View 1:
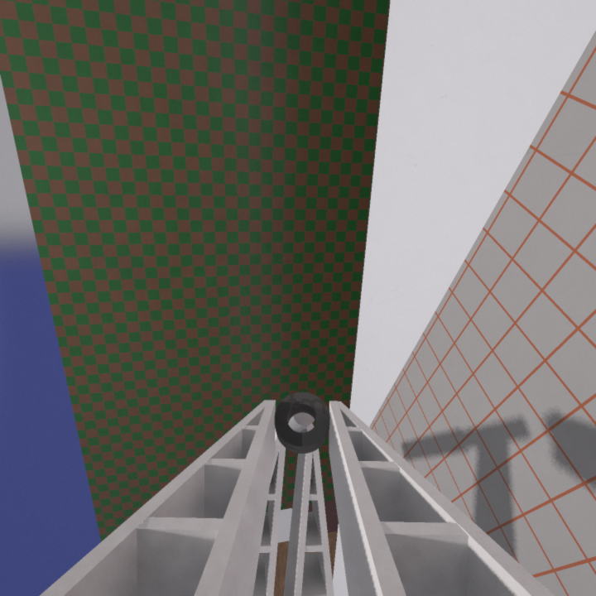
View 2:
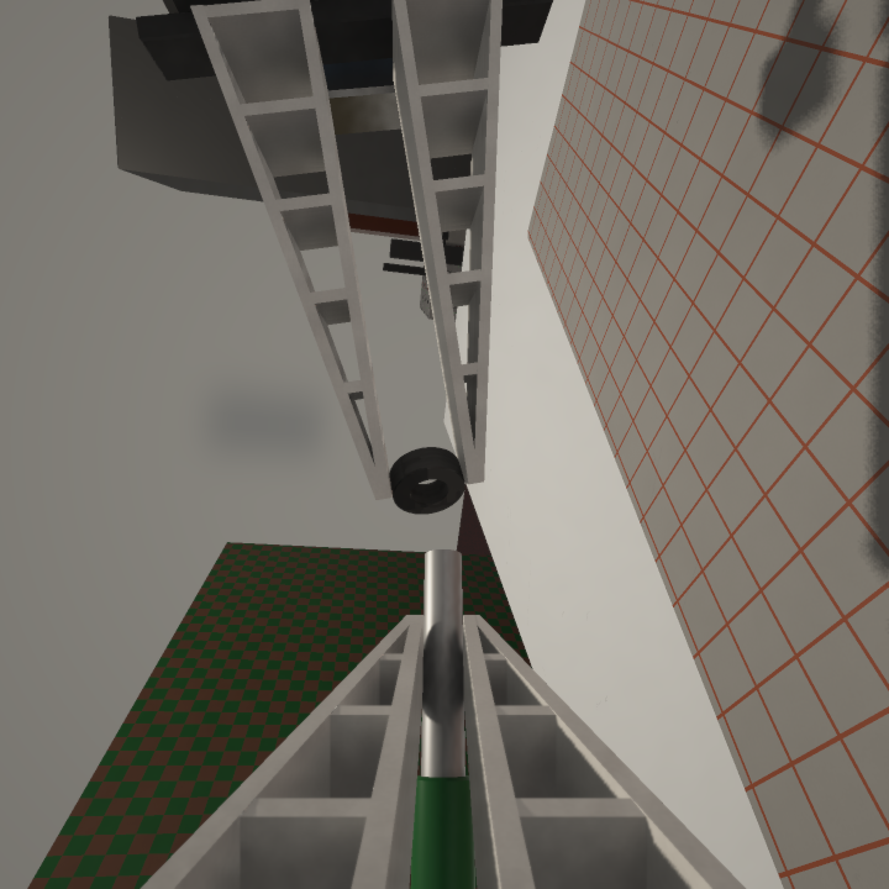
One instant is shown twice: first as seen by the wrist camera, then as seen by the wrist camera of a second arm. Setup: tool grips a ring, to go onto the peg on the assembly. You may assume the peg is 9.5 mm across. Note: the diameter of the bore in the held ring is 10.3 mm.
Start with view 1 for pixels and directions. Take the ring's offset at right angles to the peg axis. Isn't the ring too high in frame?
No
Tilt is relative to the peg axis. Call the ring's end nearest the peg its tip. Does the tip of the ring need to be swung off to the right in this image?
No.
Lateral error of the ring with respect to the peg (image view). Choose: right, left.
Left
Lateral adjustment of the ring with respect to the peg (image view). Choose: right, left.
Right
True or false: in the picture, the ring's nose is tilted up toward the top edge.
False
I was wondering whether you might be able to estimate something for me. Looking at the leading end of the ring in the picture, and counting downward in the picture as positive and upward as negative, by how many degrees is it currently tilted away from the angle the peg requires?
+14°
